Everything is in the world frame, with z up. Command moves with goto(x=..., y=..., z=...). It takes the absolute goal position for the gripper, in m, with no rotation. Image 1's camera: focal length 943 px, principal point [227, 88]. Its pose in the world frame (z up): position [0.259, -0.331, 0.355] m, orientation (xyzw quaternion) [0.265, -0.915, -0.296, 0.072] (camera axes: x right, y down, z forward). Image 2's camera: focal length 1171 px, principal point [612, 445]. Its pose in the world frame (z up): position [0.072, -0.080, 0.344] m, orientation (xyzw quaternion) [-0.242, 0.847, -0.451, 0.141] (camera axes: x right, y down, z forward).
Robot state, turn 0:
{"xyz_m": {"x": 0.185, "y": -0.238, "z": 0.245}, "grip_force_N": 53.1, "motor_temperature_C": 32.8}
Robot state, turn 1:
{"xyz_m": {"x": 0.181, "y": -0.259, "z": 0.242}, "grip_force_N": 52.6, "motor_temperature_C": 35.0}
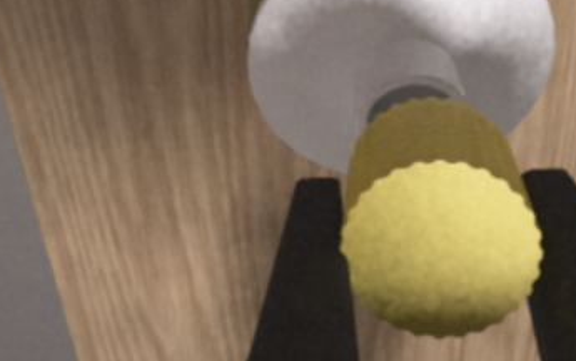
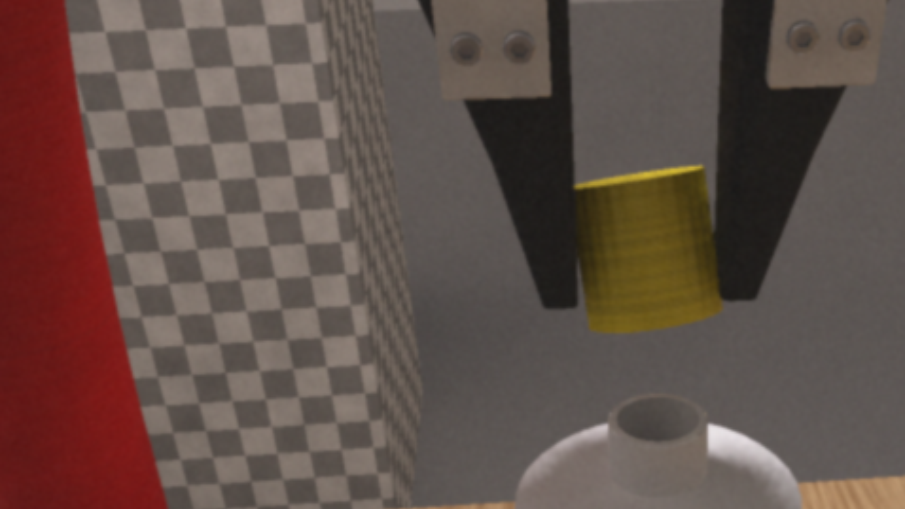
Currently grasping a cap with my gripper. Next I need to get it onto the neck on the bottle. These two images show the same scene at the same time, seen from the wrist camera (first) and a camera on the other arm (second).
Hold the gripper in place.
goto(x=0.181, y=-0.259, z=0.242)
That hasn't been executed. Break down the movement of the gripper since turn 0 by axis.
{"x": -0.004, "y": -0.021, "z": -0.003}
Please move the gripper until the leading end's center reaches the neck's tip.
goto(x=0.178, y=-0.255, z=0.221)
